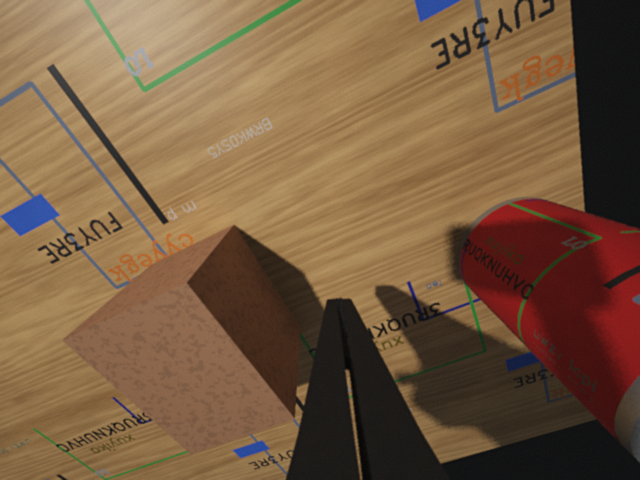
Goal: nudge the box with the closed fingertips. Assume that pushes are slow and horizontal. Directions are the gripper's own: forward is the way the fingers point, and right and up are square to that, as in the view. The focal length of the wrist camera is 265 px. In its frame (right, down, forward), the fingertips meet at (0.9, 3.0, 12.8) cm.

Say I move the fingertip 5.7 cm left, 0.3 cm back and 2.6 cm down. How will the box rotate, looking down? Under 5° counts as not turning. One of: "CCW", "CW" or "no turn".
no turn
